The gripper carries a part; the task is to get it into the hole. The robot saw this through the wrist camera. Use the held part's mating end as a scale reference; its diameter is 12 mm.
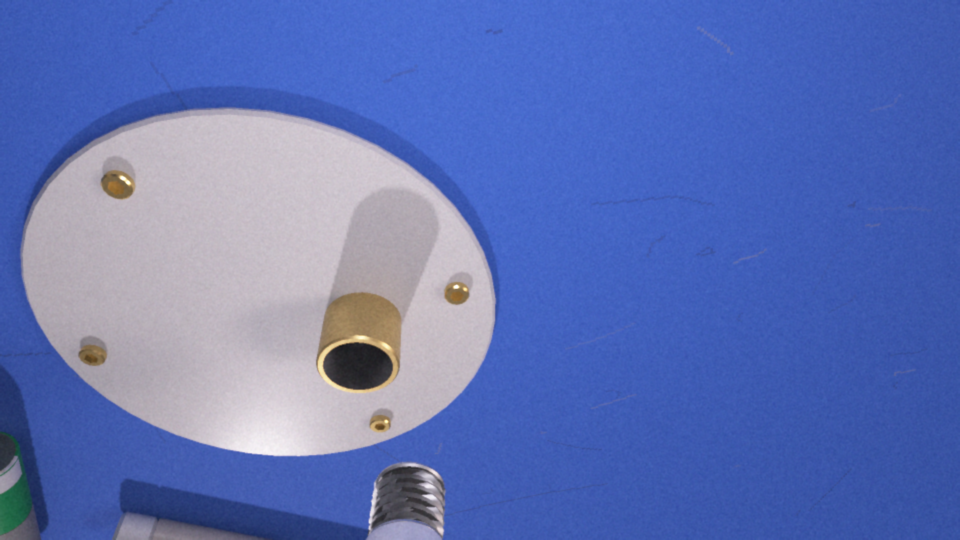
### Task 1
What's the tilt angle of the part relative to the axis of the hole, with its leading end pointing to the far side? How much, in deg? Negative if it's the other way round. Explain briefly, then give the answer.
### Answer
If it were straight, the part would be seen about 57° from end-on
It's seen about 50° from end-on
Its rear end leans 57 - 50 = 7° to the near side, so its leading end points to the far side
Answer: 7

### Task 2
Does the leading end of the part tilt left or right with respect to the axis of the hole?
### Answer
Right

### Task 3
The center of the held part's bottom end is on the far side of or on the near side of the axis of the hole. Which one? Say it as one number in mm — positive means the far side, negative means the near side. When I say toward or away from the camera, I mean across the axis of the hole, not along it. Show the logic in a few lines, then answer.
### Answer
Leading end at [410, 484], hole at [358, 366]
Gap along the axis ≈ 24.7 mm
Pushed straight in, it lands at [412, 374]
Its miss has a component of 5.4 px to the far side
Scale that way ≈ 3.49 px/mm
Offset = 5.4 / 3.49 = 1.5 mm
Answer: 1.5

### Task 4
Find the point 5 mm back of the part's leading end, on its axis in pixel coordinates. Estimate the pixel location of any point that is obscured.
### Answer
[408, 509]

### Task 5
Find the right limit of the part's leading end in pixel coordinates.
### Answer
[444, 486]

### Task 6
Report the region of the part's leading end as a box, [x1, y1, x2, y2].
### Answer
[376, 460, 444, 506]

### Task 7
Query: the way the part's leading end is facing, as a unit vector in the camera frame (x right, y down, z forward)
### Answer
[-0.02, -0.52, 0.85]

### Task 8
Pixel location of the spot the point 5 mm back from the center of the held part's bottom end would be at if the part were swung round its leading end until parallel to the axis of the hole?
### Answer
[409, 511]
